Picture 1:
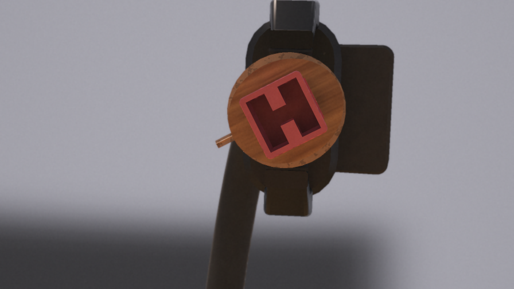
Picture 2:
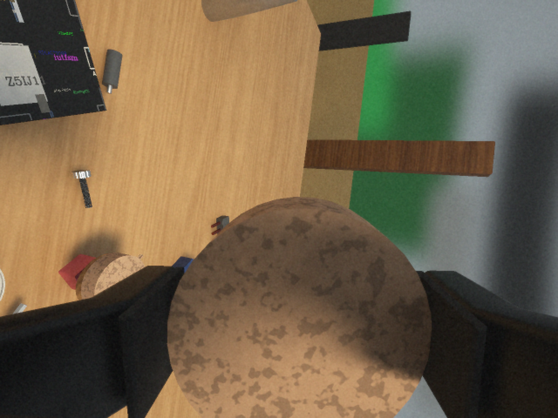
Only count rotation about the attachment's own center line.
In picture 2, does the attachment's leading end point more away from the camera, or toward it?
away
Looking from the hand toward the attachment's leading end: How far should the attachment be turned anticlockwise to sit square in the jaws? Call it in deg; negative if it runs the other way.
28
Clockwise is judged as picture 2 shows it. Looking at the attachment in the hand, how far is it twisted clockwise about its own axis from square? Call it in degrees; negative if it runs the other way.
28
